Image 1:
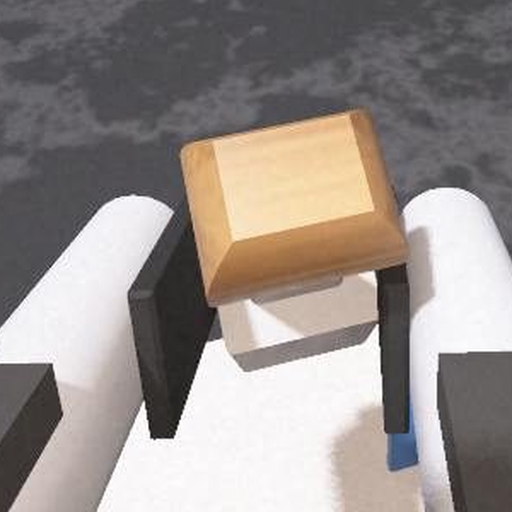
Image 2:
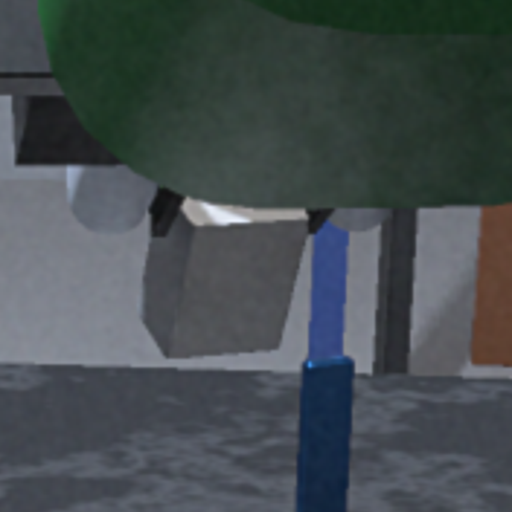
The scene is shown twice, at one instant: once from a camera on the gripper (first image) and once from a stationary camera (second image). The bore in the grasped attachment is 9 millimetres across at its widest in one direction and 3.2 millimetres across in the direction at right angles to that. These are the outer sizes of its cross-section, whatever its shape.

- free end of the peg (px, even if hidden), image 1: (418, 339)
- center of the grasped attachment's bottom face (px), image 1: (296, 314)
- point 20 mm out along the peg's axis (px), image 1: (425, 268)
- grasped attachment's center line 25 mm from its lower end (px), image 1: (295, 280)
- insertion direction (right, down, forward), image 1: [0.02, 0.64, 0.77]
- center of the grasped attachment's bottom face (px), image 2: (207, 330)
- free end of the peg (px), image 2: (328, 358)
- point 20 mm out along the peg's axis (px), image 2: (334, 232)
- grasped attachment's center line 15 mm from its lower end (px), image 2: (225, 249)
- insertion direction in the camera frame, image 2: [-0.02, 0.96, 0.30]
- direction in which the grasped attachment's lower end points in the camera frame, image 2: [-0.16, 0.79, 0.59]
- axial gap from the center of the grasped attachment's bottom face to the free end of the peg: 4 mm
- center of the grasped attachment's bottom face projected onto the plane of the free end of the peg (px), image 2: (206, 356)
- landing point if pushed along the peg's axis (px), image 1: (298, 327)
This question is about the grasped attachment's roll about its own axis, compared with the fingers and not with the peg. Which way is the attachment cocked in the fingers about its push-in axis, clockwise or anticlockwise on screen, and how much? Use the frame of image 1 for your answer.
anticlockwise, 13°
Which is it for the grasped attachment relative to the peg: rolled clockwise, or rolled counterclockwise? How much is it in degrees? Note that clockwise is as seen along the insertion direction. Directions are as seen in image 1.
1° clockwise
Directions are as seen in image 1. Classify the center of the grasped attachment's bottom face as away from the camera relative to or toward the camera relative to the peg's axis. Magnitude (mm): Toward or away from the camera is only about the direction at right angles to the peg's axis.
3 mm away
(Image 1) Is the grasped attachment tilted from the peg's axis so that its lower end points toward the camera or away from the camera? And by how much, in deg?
21° away
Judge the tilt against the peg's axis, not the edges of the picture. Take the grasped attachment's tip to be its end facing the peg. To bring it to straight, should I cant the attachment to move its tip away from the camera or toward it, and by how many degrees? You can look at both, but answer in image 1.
Tip toward the camera, 21°
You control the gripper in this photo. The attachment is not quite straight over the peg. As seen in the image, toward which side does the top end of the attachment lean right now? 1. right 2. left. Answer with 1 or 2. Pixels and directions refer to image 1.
1
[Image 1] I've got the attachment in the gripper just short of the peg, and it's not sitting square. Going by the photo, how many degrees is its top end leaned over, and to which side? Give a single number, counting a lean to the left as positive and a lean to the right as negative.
-5°
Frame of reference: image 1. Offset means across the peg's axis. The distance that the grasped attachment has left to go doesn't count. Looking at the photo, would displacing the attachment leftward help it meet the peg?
No
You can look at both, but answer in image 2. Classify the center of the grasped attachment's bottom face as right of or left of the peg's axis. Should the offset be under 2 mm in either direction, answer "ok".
left
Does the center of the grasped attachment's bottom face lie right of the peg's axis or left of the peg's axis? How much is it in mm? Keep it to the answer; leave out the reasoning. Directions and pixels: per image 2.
19 mm left
